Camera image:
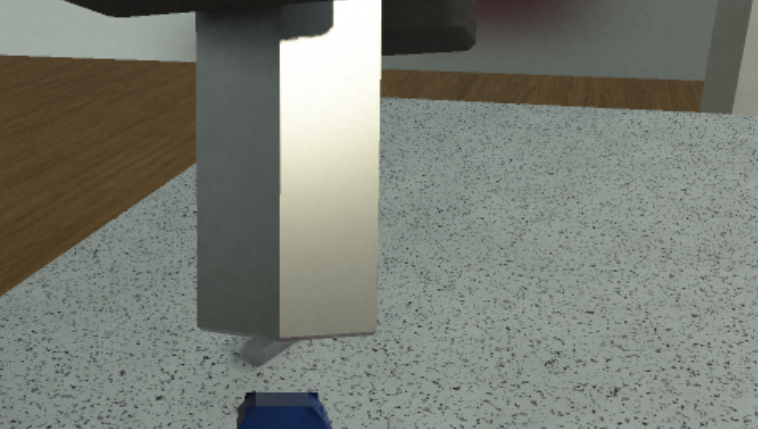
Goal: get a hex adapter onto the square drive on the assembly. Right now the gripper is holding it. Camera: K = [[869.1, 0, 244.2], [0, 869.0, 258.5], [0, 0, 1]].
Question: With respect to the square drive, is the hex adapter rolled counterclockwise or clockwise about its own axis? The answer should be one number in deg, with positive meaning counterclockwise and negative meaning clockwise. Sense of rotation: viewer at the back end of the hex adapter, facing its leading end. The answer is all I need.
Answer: -9

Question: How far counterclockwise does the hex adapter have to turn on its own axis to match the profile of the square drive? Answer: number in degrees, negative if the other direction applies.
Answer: +9
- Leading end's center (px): x=290, y=325
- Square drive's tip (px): x=282, y=399
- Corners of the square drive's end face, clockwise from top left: x=245, y=390, x=317, y=390, x=323, y=408, x=245, y=408
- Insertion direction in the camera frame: [0.00, 1.00, 0.08]
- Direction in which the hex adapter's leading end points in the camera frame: [0.00, 1.00, 0.08]
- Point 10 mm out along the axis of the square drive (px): x=283, y=255
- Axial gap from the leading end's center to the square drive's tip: 5.1 mm
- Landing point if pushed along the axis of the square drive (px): x=290, y=396
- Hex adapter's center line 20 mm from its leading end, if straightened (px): x=292, y=33
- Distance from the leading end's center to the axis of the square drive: 0.9 mm
